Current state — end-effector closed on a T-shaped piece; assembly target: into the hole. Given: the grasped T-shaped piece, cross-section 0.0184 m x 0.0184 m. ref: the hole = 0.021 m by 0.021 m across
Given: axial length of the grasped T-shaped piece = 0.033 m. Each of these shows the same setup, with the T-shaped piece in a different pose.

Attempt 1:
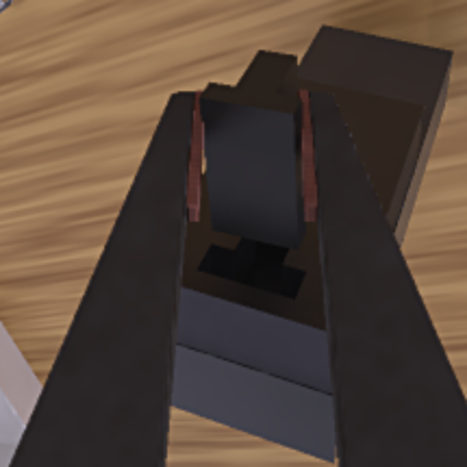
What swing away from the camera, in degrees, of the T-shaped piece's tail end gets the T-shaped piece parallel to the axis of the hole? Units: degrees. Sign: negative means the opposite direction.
-1
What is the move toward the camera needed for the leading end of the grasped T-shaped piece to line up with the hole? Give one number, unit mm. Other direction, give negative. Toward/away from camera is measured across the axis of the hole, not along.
4.5
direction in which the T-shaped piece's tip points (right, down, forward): [0.05, 0.86, 0.50]

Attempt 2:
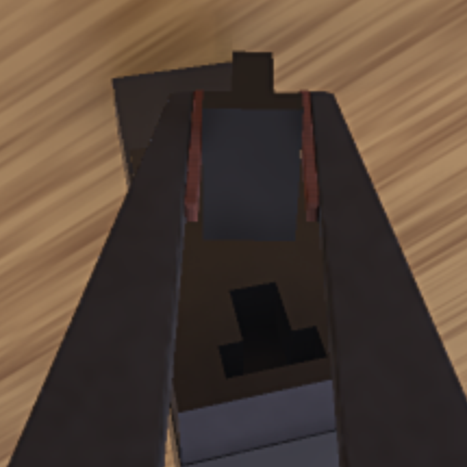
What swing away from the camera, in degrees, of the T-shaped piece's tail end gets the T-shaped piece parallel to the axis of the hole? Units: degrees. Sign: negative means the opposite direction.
-1
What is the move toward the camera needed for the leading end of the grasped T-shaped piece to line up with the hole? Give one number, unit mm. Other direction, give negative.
13.3
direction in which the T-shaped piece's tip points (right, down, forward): [-0.02, 0.85, 0.53]

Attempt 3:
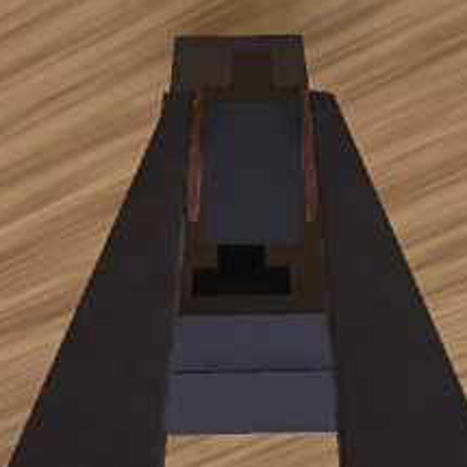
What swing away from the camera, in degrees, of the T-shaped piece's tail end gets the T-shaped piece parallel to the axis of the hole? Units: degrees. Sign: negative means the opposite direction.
-4
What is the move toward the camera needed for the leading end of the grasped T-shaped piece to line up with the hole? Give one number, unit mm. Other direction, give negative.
-2.1
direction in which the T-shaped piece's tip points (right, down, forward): [-0.01, 0.89, 0.45]

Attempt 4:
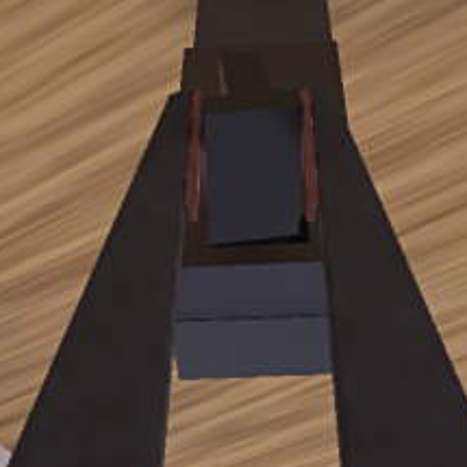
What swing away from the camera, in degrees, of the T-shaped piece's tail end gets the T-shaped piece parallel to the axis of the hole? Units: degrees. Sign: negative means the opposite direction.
-2
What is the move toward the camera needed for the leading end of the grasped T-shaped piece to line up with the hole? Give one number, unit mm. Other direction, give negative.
-7.1
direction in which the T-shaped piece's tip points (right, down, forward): [0.00, 0.84, 0.54]

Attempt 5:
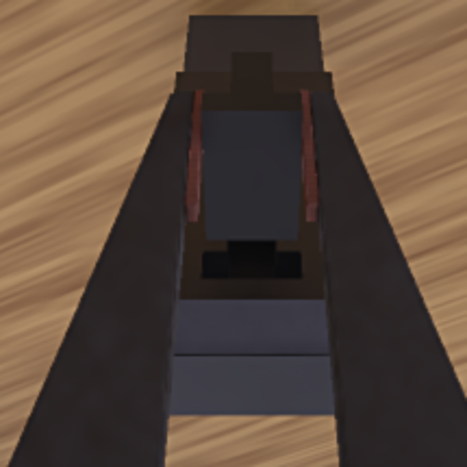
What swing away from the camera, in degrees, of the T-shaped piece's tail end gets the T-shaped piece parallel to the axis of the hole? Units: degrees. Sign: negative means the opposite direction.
0
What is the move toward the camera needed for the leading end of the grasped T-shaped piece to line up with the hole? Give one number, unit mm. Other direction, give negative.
0.0
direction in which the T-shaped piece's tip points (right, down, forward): [0.00, 0.84, 0.54]

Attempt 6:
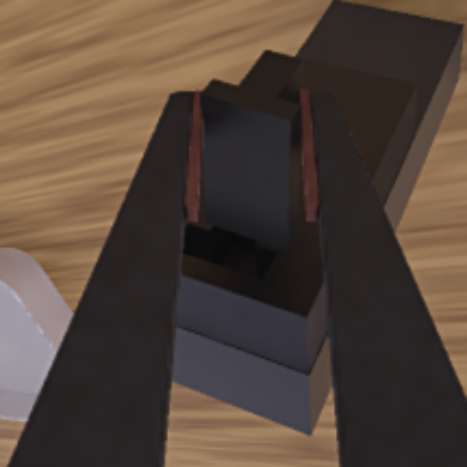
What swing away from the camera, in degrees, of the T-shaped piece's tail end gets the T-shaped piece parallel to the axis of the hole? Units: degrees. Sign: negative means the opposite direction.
-1
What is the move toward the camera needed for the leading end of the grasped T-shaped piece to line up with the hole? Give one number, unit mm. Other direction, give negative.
0.3
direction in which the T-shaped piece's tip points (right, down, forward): [0.00, 0.84, 0.54]

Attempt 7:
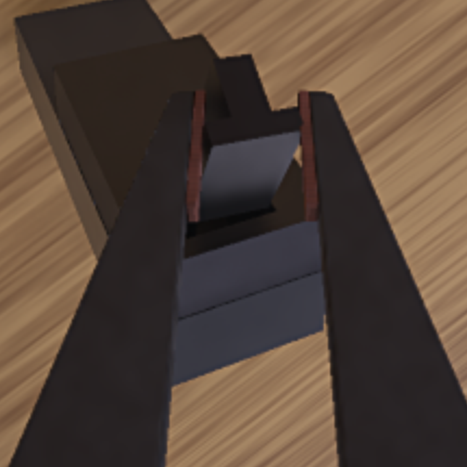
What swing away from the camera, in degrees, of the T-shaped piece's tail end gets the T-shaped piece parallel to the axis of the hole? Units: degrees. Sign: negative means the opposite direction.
20
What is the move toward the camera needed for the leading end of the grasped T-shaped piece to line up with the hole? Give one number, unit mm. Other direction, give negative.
-1.0
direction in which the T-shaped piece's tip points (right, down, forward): [-0.20, 0.61, 0.77]

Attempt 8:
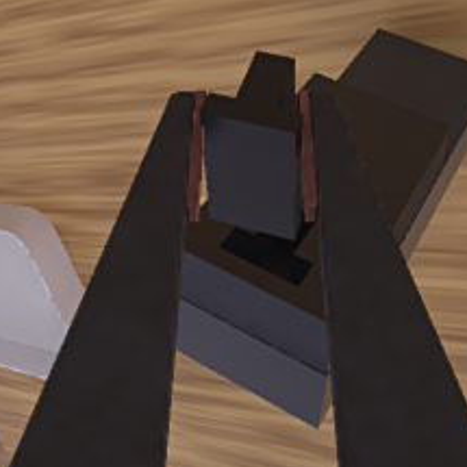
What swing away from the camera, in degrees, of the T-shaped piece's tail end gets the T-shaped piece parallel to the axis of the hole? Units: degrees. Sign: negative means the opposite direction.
8
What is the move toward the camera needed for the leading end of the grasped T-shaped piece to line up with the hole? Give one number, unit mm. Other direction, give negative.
-9.0
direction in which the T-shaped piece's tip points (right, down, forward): [0.03, 0.75, 0.67]
